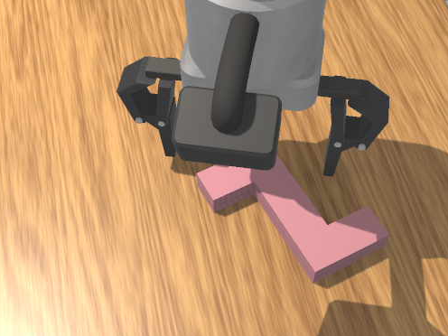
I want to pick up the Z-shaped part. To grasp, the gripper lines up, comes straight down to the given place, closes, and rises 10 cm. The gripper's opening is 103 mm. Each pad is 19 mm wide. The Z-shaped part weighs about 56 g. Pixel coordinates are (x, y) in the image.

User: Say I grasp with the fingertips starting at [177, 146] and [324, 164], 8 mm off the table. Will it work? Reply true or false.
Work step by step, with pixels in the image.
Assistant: Way in: clear.
The fingers overlap it by 7 mm from their tips.
They meet a corner or a slope.
That's too steep for friction to hold.
Answer: false
